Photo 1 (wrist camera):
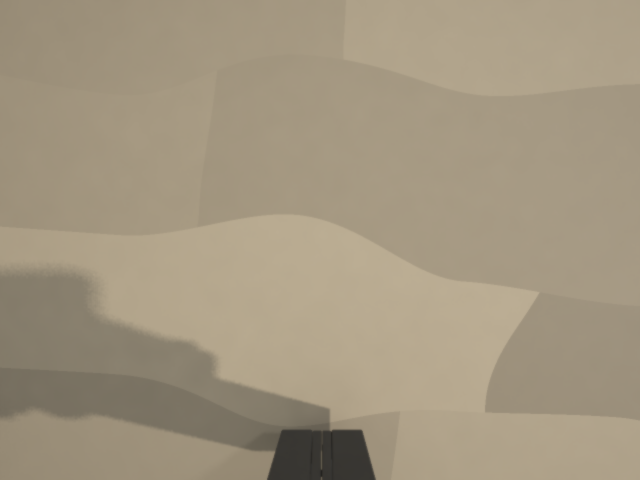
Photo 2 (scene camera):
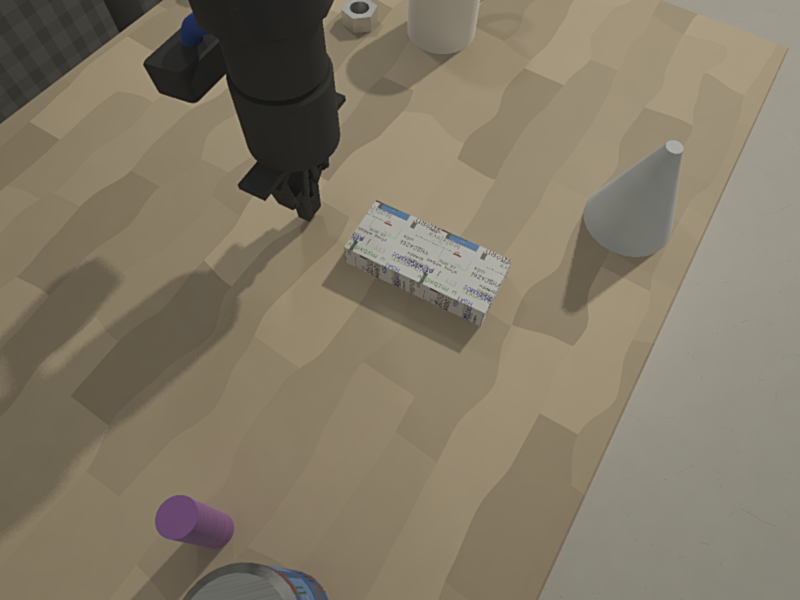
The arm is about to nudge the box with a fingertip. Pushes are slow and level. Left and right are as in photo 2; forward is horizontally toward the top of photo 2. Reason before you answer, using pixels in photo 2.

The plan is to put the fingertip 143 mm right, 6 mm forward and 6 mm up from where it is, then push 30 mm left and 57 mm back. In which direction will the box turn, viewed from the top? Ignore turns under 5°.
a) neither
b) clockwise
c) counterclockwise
Center of mass: (426, 261)
Path: (480, 203) to (446, 260)
Looking along the push, its line passes 14 mm left of the center of mass.
Pushing on the left turns it clockwise.
Answer: b
